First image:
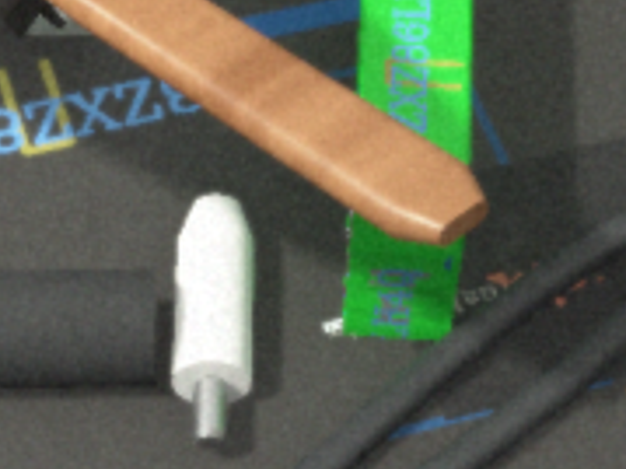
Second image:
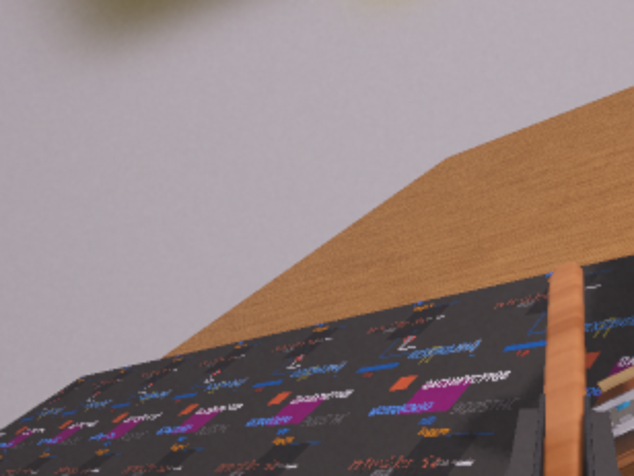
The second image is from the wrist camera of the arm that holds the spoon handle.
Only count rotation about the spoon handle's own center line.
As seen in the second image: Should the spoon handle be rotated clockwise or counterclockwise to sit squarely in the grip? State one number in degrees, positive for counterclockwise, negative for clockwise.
-28

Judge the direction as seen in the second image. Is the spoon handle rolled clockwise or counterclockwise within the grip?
Counterclockwise
